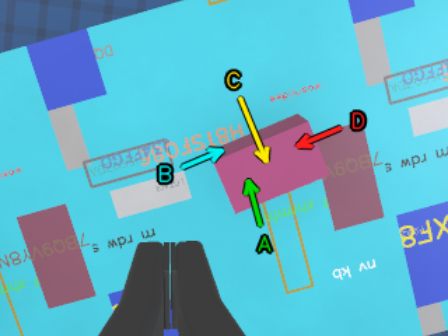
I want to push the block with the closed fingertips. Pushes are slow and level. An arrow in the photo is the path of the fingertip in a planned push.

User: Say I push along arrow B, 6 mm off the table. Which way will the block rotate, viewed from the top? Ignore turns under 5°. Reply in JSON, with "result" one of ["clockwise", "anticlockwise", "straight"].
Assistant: {"result": "clockwise"}
